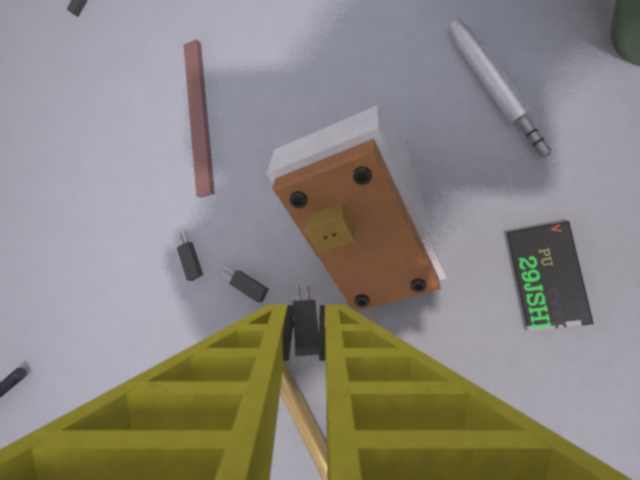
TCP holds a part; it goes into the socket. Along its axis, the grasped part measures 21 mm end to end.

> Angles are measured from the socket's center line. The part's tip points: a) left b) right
a
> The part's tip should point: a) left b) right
b
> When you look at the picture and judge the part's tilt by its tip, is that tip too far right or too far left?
The tip is too far left.
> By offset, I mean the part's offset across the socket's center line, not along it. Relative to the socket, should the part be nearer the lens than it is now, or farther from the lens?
Nearer
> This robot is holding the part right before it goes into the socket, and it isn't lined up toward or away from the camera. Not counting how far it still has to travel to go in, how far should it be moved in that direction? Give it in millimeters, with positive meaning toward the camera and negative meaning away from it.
+12.9 mm
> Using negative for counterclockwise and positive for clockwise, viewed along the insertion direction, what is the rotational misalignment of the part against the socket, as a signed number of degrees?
+27°
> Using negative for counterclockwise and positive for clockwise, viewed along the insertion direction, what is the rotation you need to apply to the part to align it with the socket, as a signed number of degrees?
-27°
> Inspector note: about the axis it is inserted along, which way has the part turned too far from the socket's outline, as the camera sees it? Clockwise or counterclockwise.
clockwise
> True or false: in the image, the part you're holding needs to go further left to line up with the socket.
False
